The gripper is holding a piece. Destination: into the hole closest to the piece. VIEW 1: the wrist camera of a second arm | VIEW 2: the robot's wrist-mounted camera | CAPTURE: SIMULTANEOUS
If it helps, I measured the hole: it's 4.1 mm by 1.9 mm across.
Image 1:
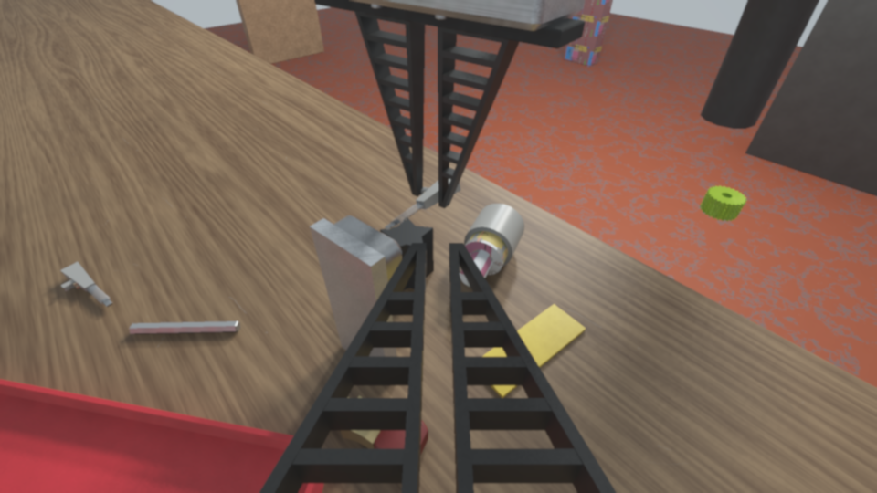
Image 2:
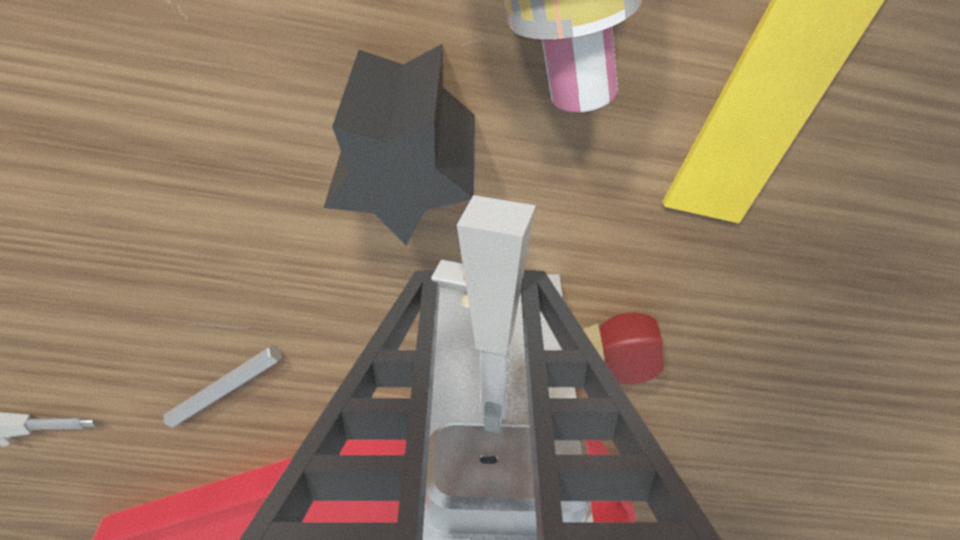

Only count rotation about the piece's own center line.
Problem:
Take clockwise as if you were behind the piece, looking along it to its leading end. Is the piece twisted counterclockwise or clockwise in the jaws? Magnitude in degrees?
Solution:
clockwise, 17°
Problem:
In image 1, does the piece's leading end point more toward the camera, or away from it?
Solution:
toward
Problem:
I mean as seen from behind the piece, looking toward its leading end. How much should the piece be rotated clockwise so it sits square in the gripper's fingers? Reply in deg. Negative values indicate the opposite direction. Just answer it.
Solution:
-17
